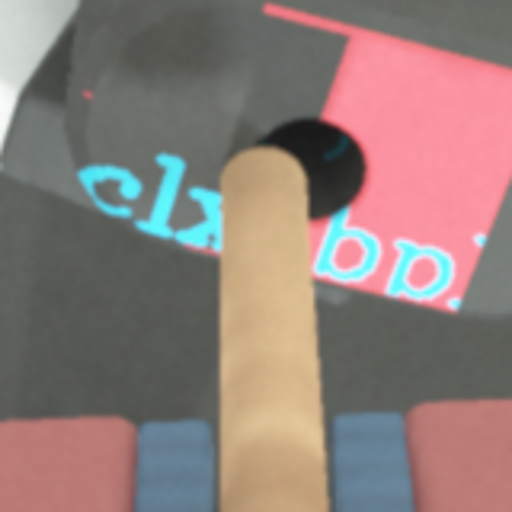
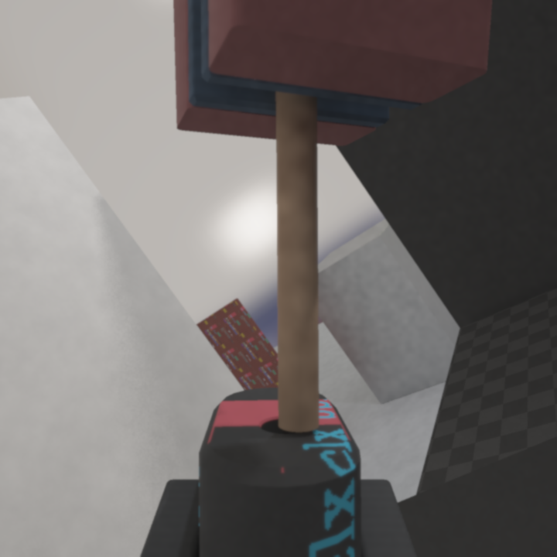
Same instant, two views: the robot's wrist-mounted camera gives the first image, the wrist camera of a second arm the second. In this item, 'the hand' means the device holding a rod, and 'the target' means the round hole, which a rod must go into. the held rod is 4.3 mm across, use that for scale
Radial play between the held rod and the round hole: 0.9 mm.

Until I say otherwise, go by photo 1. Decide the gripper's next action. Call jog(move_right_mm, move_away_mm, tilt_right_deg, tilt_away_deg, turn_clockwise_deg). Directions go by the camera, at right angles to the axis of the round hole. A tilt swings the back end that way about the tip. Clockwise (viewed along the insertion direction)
jog(2.3, -0.2, 0, 0, 0)
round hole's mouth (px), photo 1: (308, 173)
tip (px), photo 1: (262, 185)
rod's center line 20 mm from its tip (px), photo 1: (271, 423)
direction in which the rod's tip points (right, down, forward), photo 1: [-0.08, -0.48, 0.87]
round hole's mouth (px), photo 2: (288, 424)
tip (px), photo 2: (298, 425)
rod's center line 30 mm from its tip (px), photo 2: (296, 137)
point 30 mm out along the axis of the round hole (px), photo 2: (286, 147)
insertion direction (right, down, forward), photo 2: [0.01, 1.00, 0.01]
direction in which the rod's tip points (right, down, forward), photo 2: [0.01, 1.00, 0.01]
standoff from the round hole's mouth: 1 mm
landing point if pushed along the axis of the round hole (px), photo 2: (298, 430)
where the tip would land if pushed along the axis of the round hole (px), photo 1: (262, 179)
